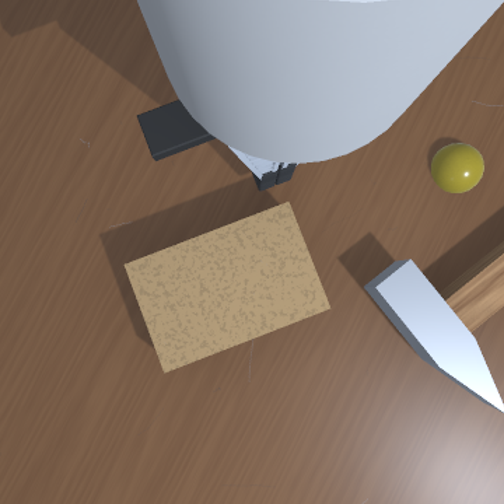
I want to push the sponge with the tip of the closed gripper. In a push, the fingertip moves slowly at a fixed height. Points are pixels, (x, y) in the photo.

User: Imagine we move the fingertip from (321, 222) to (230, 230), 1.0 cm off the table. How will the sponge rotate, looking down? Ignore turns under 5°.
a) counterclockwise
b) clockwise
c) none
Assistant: a
